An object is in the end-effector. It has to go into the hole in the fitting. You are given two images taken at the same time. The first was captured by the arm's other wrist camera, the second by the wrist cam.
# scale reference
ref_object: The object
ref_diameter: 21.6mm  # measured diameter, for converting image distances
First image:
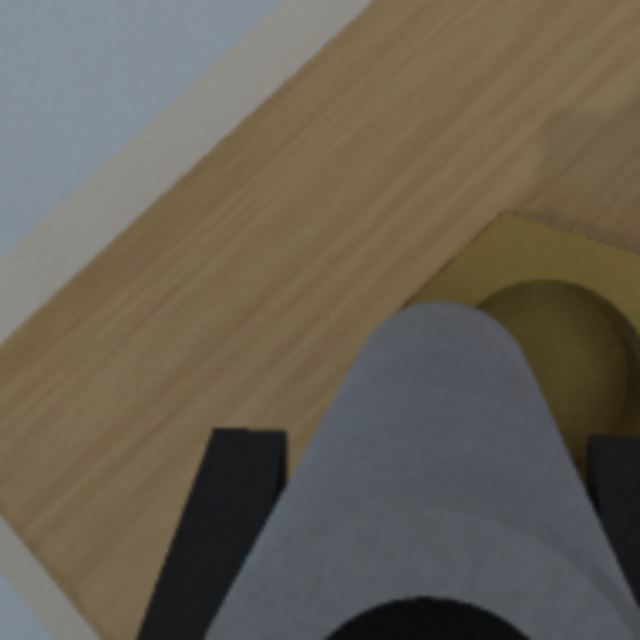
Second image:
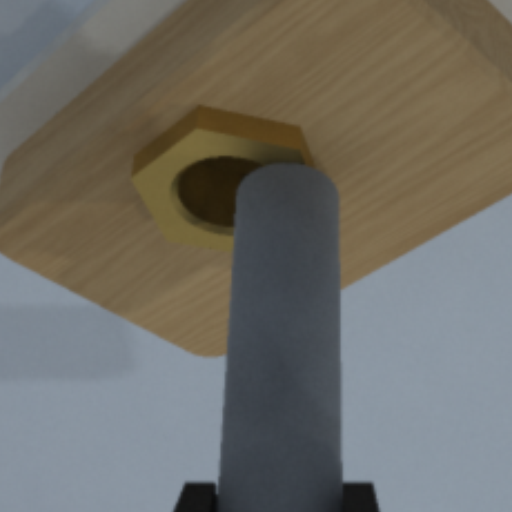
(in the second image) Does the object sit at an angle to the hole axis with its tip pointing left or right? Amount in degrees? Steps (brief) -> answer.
Tip at x=288, y=198
50 mm back along its center line: x=282, y=404
If it were straight, that would be at x=281, y=404
The difference has a component of 1.5 px right
At about 5.47 px/mm, that's 1.5 / 5.47 = 0.3 mm
Its rear end leans asin(0.3 / 50) = 0° that way
Answer: 0°

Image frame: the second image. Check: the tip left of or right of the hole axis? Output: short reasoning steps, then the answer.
Tip at x=288, y=198, hole at x=229, y=197
Gap along the axis ≈ 1.0 mm
Pushed straight in, it lands at x=288, y=195
Its miss has a component of 58.0 px right
Scale that way ≈ 4.76 px/mm
Offset = 58.0 / 4.76 = 12.2 mm
Answer: right

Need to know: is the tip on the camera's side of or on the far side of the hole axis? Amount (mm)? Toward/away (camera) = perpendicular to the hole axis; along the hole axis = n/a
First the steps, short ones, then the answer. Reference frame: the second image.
Tip at x=288, y=198, hole at x=229, y=197
Gap along the axis ≈ 1.0 mm
Pushed straight in, it lands at x=288, y=195
Its miss has a component of 6.2 px towards the camera
Scale that way ≈ 3.16 px/mm
Offset = 6.2 / 3.16 = 2.0 mm
Answer: 2.0 mm to the camera's side
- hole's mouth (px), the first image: x=547, y=391
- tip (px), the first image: x=440, y=397
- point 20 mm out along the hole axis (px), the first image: x=559, y=415
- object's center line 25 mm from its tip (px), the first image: x=439, y=429
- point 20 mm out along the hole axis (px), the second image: x=224, y=272
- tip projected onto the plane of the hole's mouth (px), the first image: x=440, y=396

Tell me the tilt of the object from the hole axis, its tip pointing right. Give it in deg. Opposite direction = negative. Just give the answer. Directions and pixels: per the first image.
0

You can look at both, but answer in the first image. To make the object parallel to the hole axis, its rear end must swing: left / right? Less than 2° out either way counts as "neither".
neither
